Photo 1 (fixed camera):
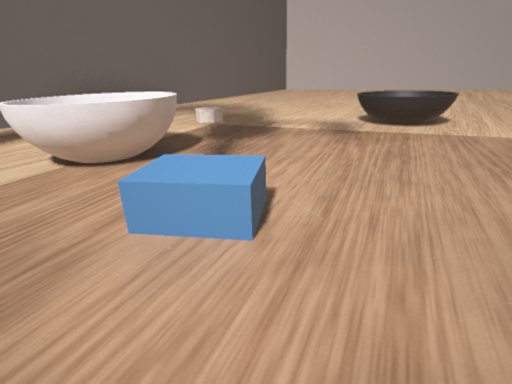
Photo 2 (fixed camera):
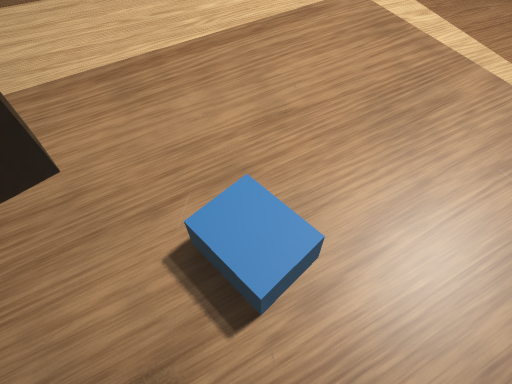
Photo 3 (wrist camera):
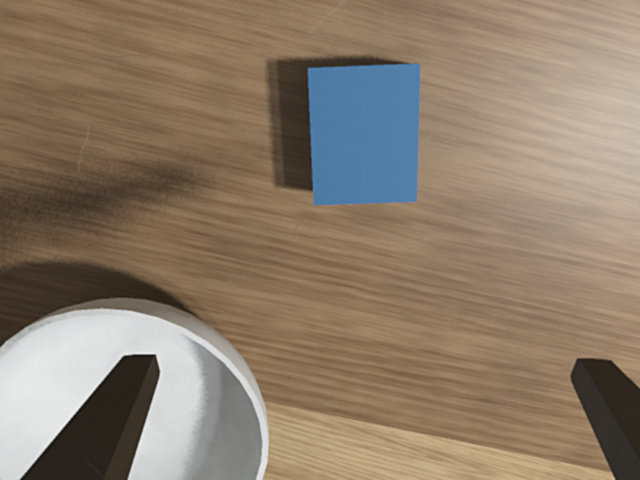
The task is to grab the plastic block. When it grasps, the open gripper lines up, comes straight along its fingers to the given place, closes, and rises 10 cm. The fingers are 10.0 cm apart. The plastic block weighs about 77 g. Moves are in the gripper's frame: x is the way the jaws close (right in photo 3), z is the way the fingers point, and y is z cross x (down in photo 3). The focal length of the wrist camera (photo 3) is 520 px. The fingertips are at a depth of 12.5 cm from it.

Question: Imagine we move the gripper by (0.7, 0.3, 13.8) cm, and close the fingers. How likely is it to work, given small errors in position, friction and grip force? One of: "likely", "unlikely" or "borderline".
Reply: borderline

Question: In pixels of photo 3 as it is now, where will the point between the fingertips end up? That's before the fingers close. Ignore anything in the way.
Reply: (362, 142)

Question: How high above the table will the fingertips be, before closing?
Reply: 2.7 cm
